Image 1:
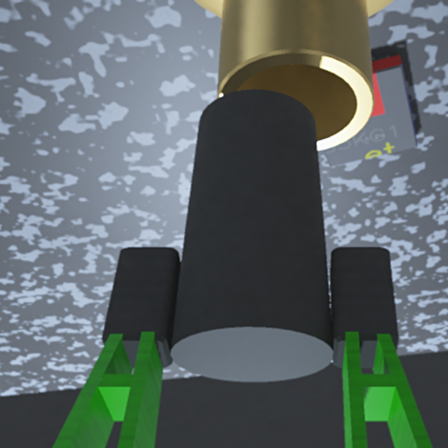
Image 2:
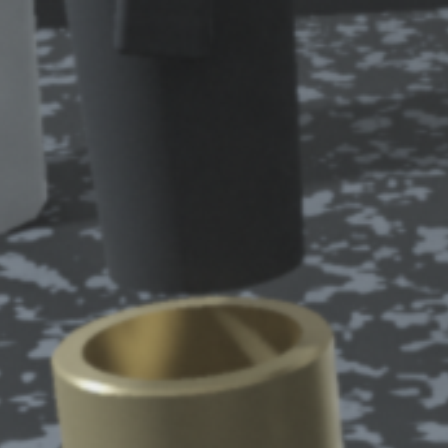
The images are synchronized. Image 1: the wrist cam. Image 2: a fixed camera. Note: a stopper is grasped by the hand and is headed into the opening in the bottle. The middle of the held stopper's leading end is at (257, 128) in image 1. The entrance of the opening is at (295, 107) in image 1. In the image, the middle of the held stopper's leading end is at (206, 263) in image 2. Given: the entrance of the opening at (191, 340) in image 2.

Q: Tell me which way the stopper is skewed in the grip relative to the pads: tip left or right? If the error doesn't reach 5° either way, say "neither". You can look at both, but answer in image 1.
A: neither
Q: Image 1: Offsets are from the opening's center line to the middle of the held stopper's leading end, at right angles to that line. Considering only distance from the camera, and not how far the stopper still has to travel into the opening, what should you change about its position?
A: Move it farther from the camera
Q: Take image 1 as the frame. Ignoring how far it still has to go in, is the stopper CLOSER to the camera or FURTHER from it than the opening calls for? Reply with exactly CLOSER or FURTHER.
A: CLOSER
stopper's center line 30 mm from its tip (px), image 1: (253, 309)
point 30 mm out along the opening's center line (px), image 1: (296, 278)
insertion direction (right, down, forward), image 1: [-0.01, -0.87, 0.49]
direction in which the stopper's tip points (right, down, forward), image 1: [-0.01, -0.87, 0.49]
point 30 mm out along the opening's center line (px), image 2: (156, 6)
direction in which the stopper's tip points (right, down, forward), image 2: [0.11, 0.95, 0.29]
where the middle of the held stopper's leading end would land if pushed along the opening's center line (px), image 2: (211, 318)
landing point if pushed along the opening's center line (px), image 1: (258, 101)
